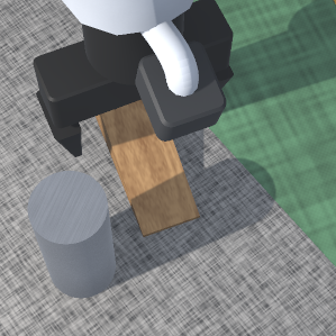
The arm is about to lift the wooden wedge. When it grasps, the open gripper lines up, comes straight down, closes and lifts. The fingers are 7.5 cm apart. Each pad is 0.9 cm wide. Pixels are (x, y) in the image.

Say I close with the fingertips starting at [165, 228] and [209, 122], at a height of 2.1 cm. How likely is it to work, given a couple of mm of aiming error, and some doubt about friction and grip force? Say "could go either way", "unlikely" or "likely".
unlikely
